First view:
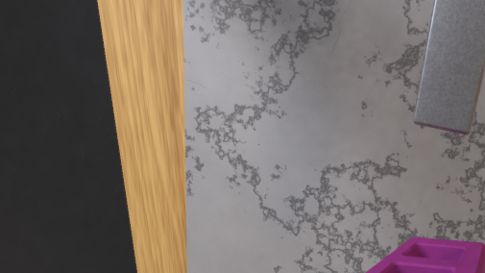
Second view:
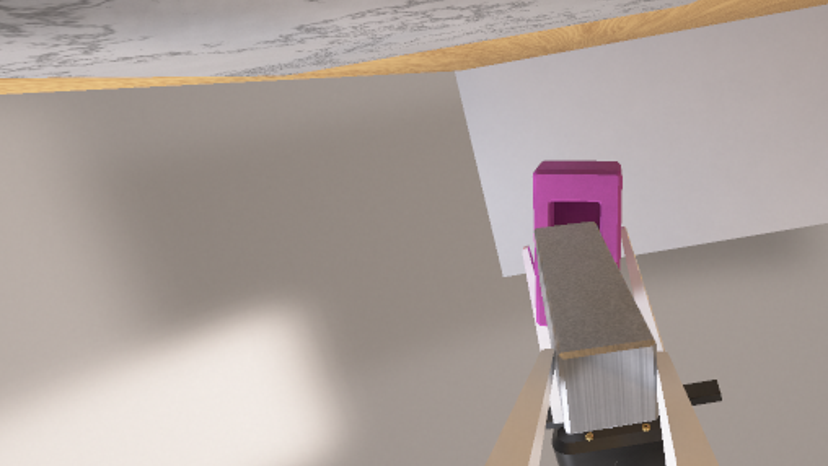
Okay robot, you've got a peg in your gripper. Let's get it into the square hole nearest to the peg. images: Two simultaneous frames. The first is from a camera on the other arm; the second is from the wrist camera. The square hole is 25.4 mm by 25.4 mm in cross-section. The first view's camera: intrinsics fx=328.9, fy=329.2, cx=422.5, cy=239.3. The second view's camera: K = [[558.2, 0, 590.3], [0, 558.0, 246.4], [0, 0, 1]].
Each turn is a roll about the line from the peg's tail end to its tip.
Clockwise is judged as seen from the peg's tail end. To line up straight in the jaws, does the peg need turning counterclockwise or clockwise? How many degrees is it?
4° clockwise
